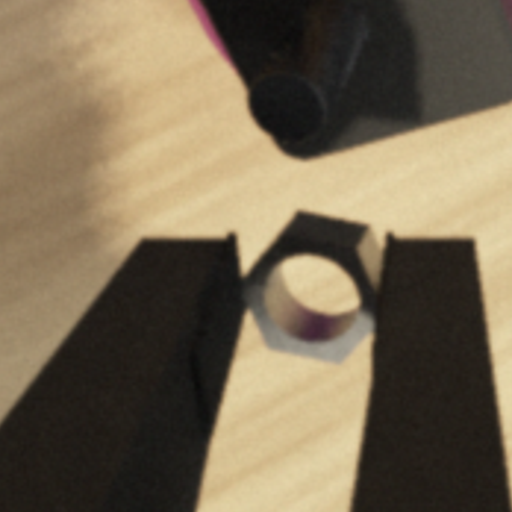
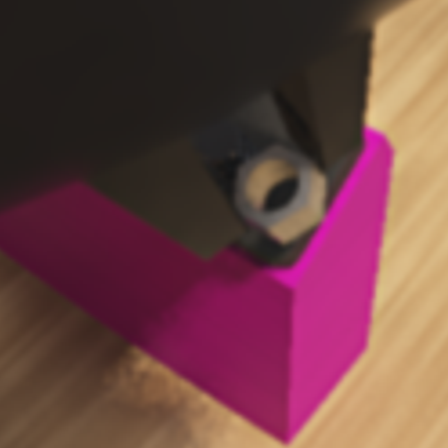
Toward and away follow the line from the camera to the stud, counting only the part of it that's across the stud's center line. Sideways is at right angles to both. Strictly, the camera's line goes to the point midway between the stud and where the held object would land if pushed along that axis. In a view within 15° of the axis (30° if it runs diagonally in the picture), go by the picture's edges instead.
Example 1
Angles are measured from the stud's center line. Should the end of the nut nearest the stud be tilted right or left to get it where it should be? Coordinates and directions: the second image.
left
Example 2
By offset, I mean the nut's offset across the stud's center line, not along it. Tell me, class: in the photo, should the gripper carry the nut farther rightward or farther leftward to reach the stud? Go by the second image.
It should carry it farther leftward.
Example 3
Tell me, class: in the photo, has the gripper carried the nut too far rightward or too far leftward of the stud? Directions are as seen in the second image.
It has carried it too far rightward.
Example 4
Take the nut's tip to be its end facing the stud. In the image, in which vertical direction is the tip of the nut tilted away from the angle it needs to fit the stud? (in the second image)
Down
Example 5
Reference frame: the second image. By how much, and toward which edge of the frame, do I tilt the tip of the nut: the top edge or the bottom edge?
9° toward the top edge
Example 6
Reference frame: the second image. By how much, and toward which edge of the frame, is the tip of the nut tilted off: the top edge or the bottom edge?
9° toward the bottom edge
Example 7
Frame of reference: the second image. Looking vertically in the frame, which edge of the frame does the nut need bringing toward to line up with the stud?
The top edge
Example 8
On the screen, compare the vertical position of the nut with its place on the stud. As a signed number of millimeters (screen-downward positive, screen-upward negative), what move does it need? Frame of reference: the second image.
-9 mm
